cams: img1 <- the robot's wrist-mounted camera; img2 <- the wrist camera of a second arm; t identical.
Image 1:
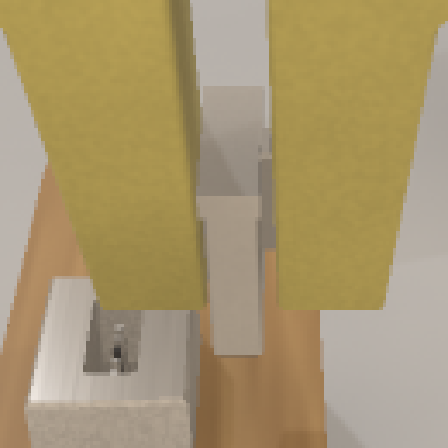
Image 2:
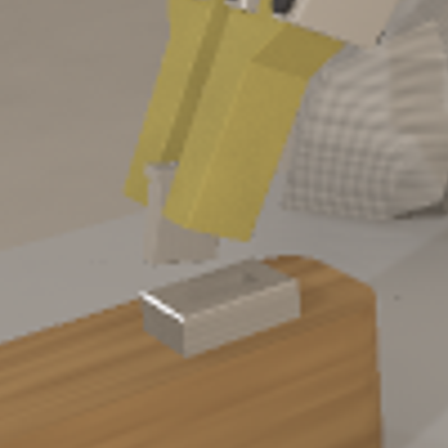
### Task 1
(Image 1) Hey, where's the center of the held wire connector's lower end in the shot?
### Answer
[239, 309]
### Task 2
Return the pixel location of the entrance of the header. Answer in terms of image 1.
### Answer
[114, 334]
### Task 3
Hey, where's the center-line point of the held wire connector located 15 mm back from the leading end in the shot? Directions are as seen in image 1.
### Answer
[232, 163]
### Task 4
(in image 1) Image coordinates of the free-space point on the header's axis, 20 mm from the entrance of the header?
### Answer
[85, 112]
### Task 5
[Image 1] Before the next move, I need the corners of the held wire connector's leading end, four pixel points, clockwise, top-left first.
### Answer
[218, 262], [265, 262], [262, 358], [213, 358]
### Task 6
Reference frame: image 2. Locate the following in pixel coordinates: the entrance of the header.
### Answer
[219, 286]
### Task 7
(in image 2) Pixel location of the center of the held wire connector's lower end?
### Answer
[179, 259]
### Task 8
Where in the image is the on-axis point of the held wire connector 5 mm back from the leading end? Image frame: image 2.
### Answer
[182, 232]
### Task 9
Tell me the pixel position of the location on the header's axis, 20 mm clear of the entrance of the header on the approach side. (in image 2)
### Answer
[211, 176]
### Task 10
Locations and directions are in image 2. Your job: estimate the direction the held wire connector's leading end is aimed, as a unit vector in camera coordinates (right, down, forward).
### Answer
[-0.11, 0.99, 0.09]
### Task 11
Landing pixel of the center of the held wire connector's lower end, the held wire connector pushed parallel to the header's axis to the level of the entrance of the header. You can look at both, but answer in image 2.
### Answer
[180, 268]
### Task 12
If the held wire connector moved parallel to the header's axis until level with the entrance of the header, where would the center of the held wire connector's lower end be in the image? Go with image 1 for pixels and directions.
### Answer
[240, 325]
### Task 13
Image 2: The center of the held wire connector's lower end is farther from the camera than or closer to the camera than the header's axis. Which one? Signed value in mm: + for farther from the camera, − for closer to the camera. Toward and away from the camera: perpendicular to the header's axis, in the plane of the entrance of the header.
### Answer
+9.8
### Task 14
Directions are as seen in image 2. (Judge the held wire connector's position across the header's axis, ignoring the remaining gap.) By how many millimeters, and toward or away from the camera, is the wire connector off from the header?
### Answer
9.8 mm away from the camera.
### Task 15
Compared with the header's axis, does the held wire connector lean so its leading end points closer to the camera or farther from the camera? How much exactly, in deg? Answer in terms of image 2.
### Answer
closer, 5.9°
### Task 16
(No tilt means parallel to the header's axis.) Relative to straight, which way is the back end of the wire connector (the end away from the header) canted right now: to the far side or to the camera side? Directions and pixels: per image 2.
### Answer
Far side
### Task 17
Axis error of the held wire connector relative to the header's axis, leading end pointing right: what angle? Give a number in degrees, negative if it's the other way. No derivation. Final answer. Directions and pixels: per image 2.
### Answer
-9.7
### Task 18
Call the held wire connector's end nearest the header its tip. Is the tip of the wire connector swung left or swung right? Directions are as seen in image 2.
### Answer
It's swung left.
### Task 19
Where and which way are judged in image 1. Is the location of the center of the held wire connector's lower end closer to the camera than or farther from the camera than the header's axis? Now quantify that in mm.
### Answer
0.0 mm
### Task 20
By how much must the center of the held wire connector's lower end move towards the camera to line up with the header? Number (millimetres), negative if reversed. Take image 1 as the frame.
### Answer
0.0
